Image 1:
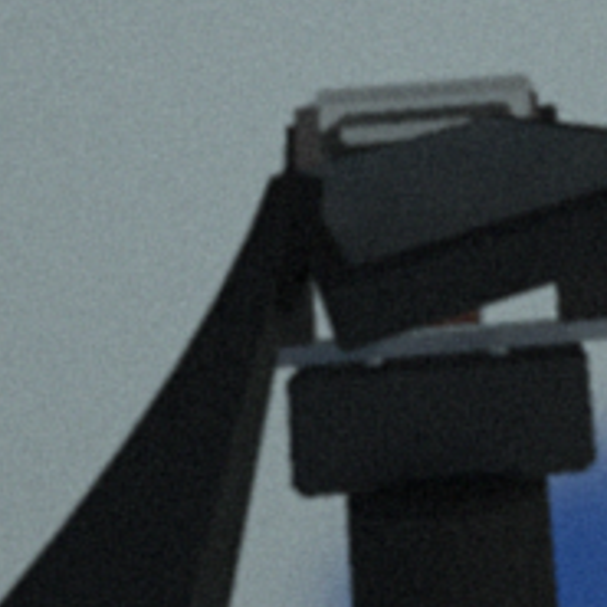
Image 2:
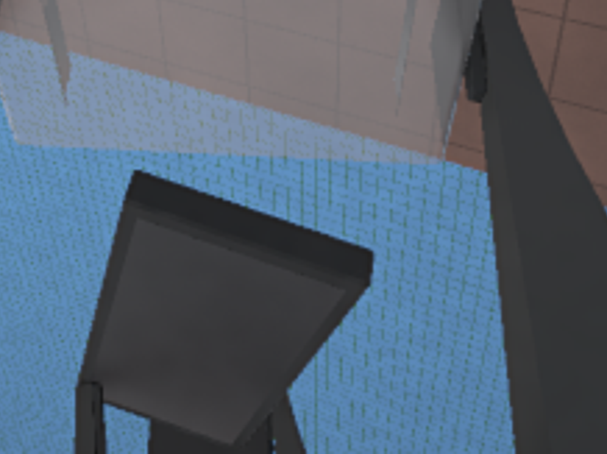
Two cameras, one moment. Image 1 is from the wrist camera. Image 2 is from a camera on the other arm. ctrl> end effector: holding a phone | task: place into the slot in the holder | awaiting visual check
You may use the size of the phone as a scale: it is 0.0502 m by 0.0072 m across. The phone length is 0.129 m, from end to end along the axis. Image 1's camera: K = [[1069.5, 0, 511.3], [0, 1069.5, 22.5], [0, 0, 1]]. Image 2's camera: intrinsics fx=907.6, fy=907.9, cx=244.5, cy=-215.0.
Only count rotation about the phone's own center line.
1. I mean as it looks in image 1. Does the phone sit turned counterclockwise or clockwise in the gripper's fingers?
Counterclockwise

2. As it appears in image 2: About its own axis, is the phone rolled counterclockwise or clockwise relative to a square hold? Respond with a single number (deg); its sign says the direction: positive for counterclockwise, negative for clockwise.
-18
